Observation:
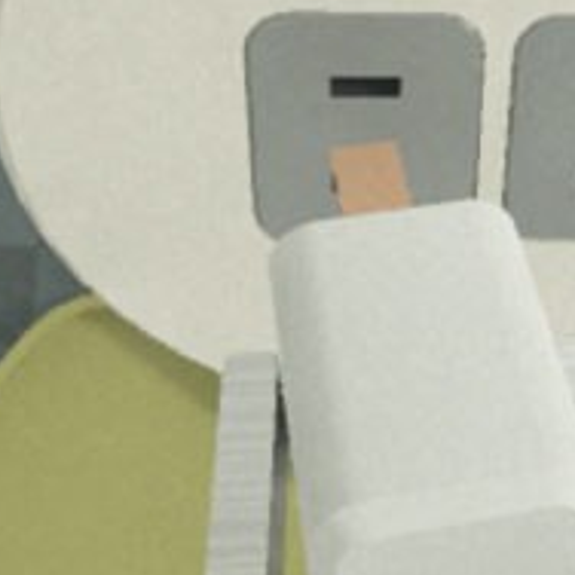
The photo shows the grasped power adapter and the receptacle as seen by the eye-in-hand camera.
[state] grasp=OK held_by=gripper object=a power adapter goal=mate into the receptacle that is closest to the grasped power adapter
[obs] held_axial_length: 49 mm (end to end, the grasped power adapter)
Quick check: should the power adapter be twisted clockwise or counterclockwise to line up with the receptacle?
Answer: clockwise

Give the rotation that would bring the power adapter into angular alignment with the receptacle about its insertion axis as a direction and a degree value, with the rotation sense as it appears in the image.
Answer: clockwise 3.0 deg

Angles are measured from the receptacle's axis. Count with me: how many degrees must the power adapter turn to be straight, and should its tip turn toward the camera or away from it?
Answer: 2.9 degrees, away from the camera.

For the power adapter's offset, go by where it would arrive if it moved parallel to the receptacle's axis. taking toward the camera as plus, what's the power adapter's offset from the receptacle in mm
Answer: +1 mm

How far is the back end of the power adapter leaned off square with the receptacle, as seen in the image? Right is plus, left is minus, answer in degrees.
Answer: 8.0°
